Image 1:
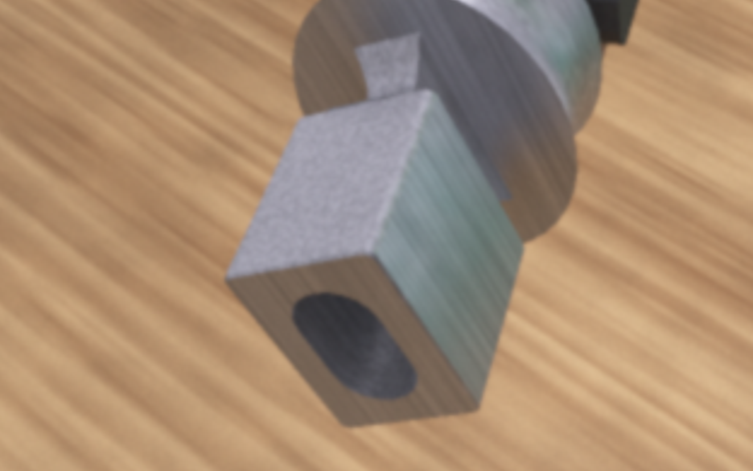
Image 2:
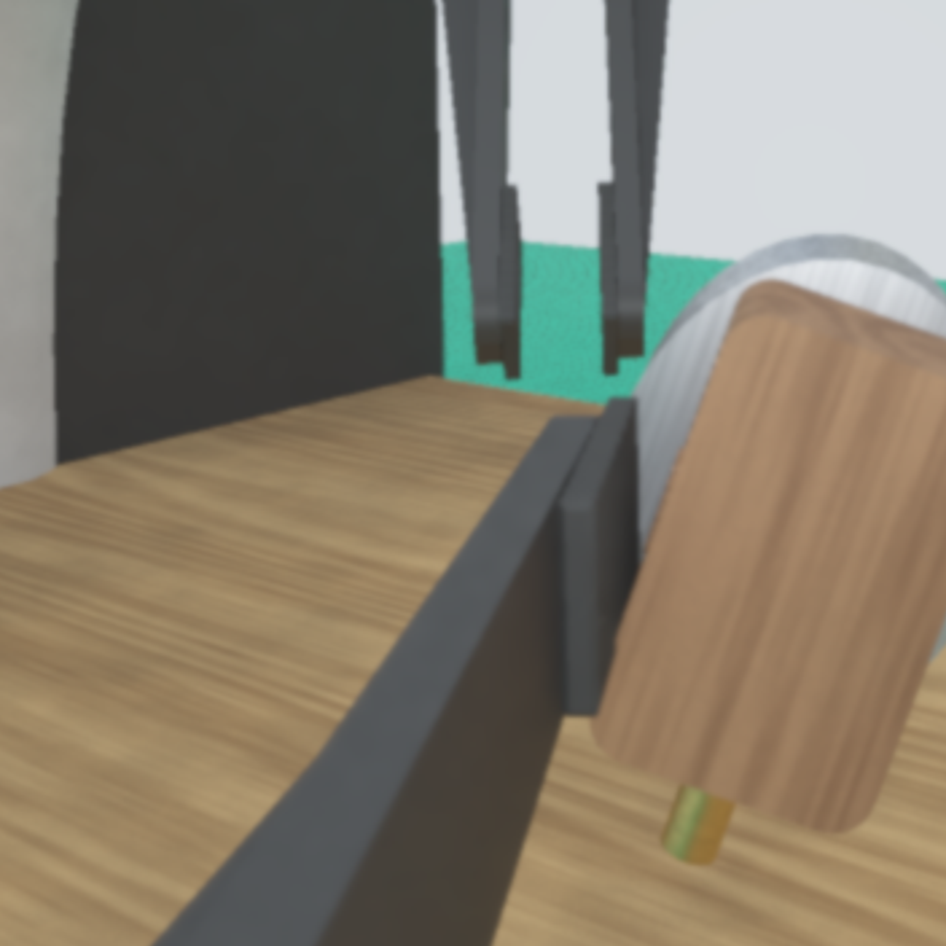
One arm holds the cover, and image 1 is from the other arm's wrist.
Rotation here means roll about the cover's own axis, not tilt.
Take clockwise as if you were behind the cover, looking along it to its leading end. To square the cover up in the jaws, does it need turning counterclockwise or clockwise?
counterclockwise
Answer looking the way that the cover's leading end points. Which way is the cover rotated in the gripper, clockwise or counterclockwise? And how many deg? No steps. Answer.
clockwise, 20°
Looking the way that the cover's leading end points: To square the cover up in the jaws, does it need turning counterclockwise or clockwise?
counterclockwise
